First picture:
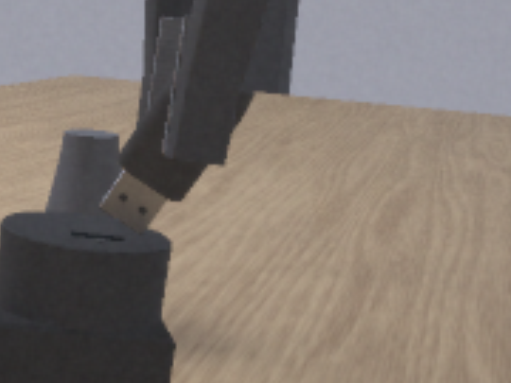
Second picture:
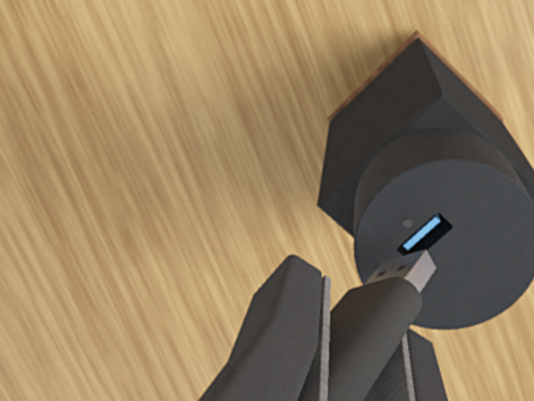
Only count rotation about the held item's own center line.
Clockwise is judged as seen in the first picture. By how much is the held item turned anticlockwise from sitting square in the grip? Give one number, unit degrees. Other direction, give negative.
-14
